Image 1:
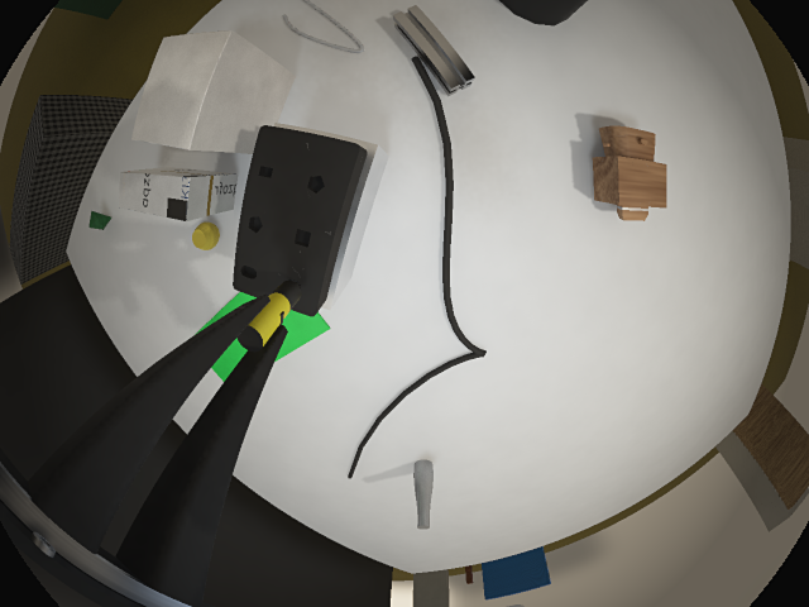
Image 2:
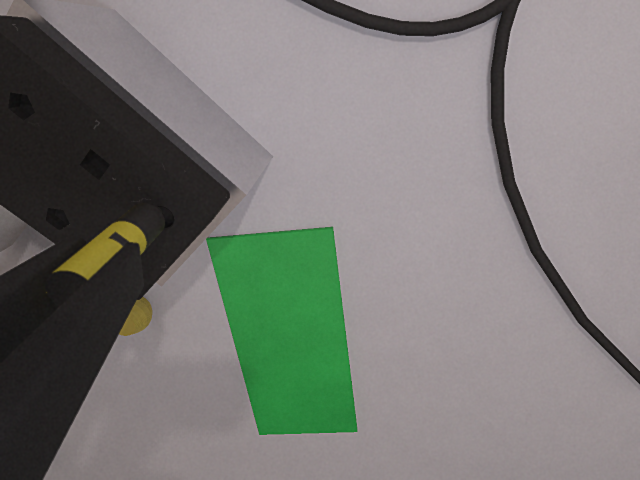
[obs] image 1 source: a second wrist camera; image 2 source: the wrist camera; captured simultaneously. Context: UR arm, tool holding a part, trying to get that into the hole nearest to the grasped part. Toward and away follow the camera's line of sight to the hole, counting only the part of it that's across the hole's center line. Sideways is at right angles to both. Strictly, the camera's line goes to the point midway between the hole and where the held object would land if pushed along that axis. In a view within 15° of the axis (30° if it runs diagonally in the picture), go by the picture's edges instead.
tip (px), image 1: (294, 287)
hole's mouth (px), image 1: (292, 287)
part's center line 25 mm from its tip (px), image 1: (274, 309)
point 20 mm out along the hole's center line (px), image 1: (277, 302)
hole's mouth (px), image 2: (161, 217)
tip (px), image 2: (153, 213)
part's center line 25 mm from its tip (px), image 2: (120, 245)
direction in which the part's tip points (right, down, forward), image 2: [0.03, -0.44, 0.90]
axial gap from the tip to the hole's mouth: 4.9 mm
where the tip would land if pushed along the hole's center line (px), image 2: (159, 208)
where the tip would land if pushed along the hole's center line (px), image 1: (297, 284)
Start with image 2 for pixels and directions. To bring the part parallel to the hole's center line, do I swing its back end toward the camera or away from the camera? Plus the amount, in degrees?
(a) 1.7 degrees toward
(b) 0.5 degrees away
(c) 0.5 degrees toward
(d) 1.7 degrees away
d
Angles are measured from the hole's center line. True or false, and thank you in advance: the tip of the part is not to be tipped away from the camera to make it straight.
True
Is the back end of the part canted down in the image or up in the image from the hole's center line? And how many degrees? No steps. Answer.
1.6 degrees down
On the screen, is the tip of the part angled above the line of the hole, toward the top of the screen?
Yes
